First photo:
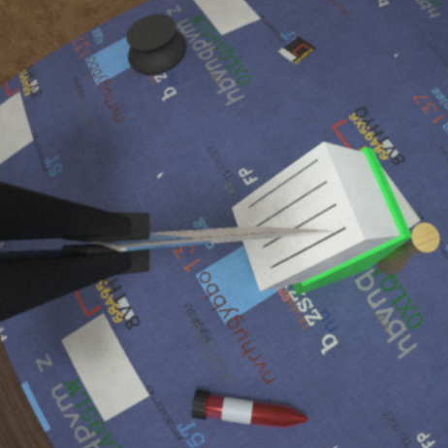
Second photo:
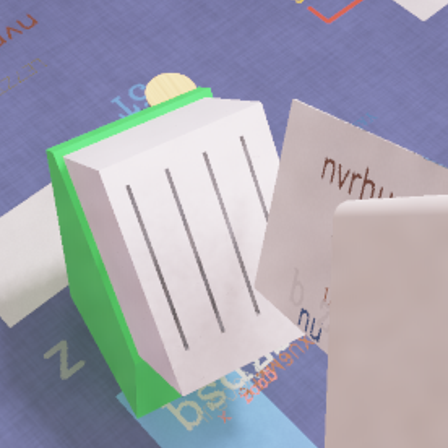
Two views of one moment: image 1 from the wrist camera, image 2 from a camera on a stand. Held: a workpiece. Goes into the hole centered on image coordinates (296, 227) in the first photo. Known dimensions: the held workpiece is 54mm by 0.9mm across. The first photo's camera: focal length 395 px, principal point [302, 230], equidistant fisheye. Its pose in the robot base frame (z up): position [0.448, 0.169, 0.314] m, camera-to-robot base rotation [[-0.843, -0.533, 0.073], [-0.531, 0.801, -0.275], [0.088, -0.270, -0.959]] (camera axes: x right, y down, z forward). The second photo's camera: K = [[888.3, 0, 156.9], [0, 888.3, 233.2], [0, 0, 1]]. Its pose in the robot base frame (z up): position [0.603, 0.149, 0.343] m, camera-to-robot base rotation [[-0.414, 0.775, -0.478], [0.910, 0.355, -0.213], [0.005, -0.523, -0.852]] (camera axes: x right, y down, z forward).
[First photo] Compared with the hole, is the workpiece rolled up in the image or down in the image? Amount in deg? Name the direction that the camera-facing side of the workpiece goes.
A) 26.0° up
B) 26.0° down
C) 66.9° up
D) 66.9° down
B
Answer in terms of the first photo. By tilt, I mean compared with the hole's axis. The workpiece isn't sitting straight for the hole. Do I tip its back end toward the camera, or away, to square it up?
Toward
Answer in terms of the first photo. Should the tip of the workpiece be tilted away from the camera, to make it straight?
Yes
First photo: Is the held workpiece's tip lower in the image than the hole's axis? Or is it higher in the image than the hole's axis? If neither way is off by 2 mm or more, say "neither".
neither
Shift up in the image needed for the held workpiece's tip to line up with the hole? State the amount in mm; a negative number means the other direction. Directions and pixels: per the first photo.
0.7
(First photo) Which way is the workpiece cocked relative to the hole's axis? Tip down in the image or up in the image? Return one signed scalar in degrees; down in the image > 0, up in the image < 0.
-1.0
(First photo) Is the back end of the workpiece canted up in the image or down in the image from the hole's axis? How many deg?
1.0° down
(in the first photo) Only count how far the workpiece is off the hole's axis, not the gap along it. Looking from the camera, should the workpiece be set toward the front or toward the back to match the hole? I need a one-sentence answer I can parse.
It should be set toward the back.
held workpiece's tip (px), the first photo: [290, 229]
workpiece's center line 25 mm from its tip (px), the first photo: [244, 232]
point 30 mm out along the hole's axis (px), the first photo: [256, 229]
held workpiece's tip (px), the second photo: [273, 196]
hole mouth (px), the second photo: [232, 236]
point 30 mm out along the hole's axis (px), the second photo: [278, 255]
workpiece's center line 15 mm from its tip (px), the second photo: [300, 214]
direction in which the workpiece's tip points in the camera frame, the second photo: [-0.34, -0.35, 0.87]
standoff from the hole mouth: 23.8 mm
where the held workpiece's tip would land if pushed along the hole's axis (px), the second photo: [236, 185]
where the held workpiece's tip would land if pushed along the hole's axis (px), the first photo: [320, 227]
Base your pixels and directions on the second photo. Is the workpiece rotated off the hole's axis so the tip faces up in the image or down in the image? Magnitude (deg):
9.4° up
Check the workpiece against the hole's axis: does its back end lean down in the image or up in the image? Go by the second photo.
down
